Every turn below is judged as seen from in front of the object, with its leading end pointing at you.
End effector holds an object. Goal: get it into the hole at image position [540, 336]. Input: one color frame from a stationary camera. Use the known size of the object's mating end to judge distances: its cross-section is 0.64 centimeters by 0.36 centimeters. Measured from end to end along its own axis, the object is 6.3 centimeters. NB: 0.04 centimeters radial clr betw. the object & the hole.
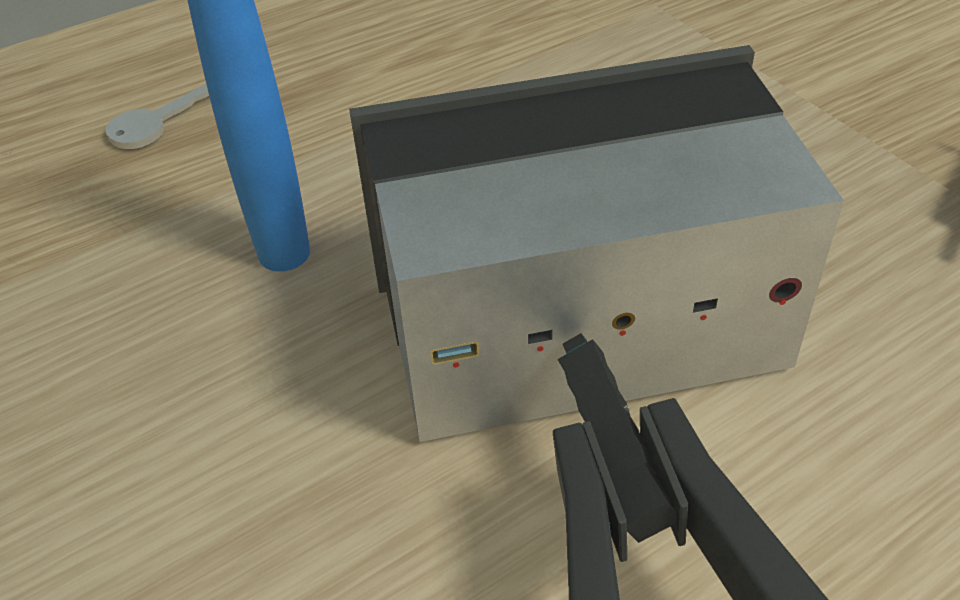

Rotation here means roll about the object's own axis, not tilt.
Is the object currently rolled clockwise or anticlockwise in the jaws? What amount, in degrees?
Clockwise, 22.2 degrees
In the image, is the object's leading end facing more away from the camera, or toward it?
Away
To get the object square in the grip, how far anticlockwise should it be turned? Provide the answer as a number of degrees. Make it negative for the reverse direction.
+22.2
